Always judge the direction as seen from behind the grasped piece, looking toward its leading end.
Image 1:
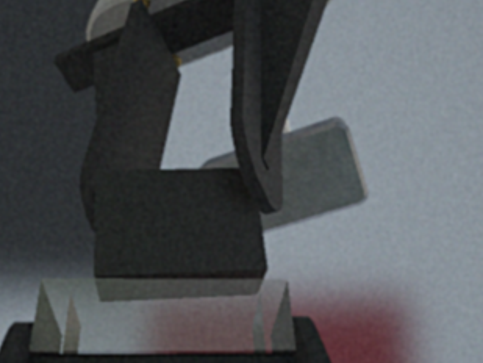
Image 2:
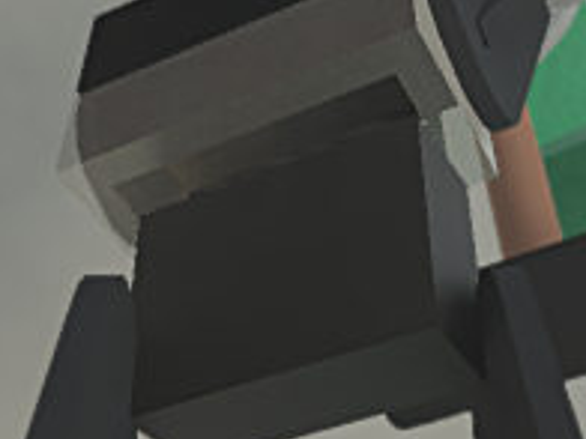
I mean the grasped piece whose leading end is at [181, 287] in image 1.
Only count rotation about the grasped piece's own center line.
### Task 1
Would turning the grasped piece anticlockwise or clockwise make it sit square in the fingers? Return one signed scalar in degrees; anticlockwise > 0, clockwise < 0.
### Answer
-29
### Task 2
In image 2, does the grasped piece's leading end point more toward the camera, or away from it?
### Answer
Away
